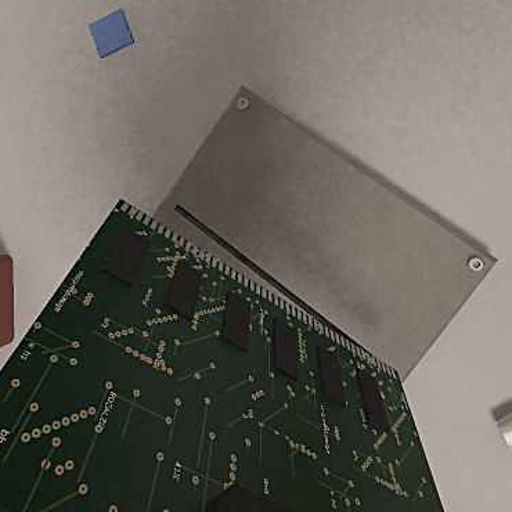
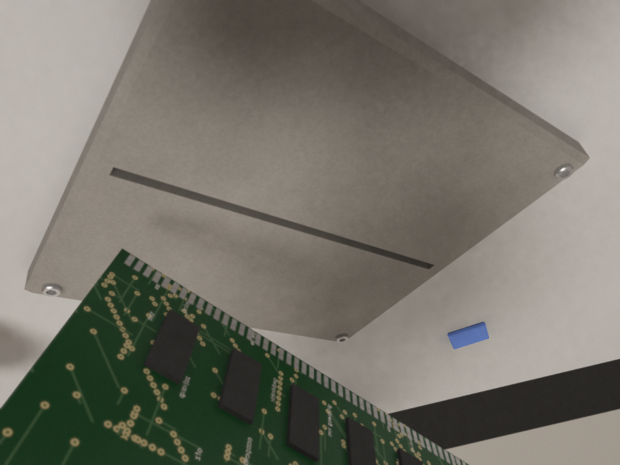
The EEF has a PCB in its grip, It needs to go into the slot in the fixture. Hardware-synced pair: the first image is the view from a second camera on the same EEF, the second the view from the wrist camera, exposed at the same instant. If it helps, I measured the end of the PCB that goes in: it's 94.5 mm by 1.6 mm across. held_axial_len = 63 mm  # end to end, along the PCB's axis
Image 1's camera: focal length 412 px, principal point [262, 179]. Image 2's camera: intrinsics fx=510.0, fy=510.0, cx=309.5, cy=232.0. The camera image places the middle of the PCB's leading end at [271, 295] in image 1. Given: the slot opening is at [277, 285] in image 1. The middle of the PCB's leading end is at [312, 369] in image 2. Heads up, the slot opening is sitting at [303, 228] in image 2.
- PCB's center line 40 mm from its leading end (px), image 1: [273, 443]
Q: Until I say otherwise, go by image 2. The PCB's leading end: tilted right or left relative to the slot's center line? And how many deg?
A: Right, 7°
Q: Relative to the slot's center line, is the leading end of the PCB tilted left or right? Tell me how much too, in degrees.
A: Right, 7°
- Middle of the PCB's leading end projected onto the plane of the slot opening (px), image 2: [288, 242]
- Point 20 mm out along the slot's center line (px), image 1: [267, 299]
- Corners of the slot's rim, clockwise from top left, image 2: [121, 169], [431, 263], [425, 268], [117, 177]
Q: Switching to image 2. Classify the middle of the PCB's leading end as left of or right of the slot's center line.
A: Left
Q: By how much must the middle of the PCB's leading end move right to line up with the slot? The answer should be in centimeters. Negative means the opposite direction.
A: 0.44
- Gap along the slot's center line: 3.49 cm
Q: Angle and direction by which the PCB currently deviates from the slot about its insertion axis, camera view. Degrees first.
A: 5° clockwise
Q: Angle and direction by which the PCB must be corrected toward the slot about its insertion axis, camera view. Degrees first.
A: 5° counterclockwise
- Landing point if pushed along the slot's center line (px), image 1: [288, 272]
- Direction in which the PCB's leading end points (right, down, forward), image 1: [0.01, -0.43, 0.90]
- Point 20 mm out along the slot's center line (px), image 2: [317, 296]
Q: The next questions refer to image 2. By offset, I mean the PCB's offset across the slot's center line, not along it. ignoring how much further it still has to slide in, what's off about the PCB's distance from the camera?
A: it's too far
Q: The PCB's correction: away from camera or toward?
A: Toward the camera.
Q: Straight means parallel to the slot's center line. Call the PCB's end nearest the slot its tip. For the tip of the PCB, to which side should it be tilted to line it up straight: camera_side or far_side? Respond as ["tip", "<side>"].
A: ["tip", "camera_side"]
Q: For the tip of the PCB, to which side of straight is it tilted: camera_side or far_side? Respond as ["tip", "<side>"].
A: ["tip", "far_side"]
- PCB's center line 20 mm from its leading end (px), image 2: [311, 443]
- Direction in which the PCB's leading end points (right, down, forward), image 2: [0.01, -0.43, 0.90]
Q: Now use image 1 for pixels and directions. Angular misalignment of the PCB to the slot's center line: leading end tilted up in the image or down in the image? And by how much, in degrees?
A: Up, 27°
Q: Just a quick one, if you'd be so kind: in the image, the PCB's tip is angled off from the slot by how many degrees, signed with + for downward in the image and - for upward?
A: -27°
